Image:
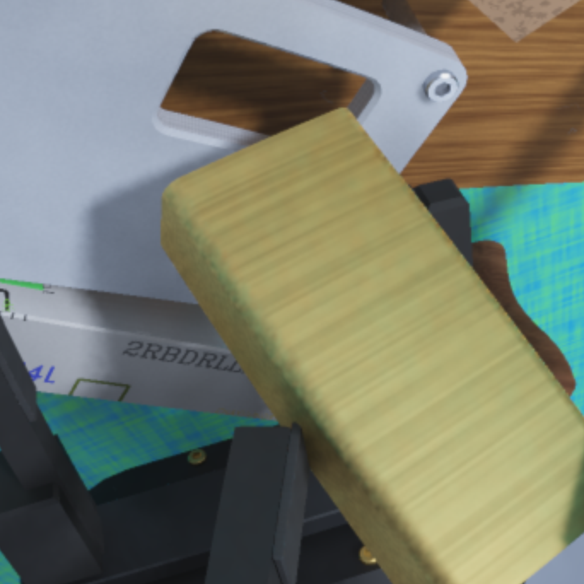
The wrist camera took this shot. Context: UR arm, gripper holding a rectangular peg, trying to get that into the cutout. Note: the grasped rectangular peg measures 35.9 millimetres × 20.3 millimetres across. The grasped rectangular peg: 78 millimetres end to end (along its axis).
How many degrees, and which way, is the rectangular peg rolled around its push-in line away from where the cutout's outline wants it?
25° counterclockwise.

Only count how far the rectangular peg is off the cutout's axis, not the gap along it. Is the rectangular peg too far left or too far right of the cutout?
left

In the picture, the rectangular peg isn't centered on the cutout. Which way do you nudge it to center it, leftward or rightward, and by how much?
Rightward, 6.1 mm

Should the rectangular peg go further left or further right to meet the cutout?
right

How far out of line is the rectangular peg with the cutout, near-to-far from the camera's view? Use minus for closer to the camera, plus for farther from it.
+2.3 mm

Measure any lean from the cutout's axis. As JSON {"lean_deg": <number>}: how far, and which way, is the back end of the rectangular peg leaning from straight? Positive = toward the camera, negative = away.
{"lean_deg": -20}

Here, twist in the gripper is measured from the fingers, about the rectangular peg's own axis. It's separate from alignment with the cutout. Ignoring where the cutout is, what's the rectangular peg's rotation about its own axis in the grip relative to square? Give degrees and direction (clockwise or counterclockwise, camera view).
23° clockwise

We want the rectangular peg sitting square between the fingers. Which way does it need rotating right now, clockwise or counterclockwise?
It needs rotating counterclockwise, by 23°.

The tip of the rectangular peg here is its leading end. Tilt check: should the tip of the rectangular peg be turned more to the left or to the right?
right

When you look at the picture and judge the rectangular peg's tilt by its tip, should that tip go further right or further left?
The tip should go further right.

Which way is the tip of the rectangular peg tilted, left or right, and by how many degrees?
Left, 16 degrees
